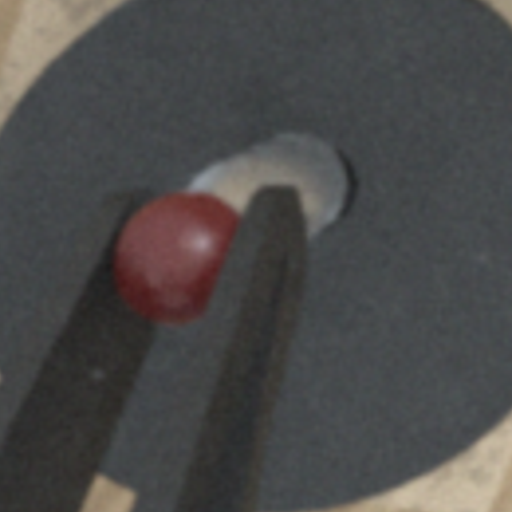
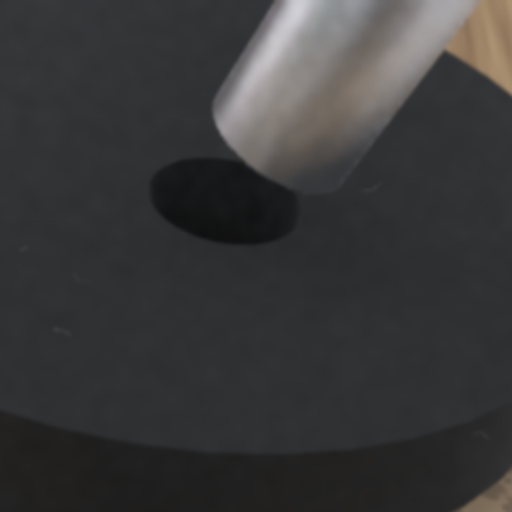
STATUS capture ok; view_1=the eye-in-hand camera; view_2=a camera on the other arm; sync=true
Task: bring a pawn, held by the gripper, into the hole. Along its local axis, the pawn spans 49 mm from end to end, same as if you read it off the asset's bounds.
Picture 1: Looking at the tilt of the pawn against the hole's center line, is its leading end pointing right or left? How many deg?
right, 15.6°
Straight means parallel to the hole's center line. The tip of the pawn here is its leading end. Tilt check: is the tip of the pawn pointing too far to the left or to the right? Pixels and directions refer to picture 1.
right
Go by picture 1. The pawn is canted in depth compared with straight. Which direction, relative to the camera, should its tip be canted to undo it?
Toward the camera
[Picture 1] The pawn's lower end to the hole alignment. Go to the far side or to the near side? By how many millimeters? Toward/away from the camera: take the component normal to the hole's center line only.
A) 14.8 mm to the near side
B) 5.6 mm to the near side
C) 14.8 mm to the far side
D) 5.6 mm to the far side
D
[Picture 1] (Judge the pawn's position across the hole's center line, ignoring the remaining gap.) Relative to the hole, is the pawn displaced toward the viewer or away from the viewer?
Toward the viewer
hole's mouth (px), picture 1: [305, 188]
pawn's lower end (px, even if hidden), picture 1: [296, 183]
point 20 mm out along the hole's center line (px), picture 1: [297, 242]
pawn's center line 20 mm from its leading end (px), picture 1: [252, 212]
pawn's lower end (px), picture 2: [277, 142]
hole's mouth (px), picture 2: [225, 199]
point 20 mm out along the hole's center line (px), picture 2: [261, 38]
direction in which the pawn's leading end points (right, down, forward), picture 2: [-0.42, 0.56, 0.71]
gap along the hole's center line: 10.7 mm
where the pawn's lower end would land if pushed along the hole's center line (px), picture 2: [256, 225]
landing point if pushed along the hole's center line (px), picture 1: [300, 158]
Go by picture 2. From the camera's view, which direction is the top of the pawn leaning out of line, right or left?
Right
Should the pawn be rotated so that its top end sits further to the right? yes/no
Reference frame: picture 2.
no
